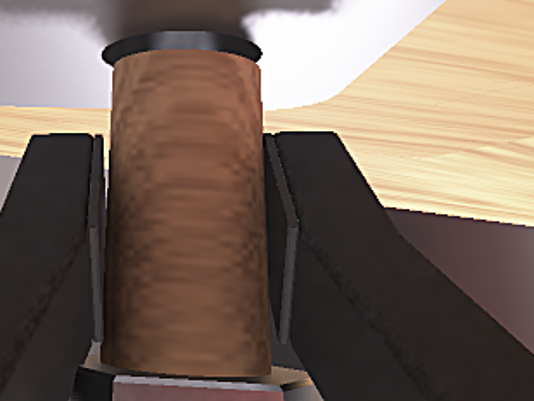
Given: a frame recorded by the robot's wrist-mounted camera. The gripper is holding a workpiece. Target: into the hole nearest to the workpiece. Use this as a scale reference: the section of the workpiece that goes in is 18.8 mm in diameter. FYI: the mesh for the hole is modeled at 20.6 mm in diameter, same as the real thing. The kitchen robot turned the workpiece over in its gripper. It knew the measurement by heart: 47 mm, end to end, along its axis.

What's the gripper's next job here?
It's lined up and straight, so push it straight in.

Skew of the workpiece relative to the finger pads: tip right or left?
Right
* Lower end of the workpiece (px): [186, 71]
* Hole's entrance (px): [180, 56]
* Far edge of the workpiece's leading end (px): [186, 89]
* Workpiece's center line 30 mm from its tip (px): [184, 329]
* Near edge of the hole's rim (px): [180, 30]
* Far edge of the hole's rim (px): [181, 77]
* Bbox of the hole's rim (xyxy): [101, 30, 262, 77]
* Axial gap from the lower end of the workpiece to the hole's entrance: 2 mm
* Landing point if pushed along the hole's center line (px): [185, 56]
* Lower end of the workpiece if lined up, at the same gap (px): [181, 71]
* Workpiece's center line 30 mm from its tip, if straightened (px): [192, 329]
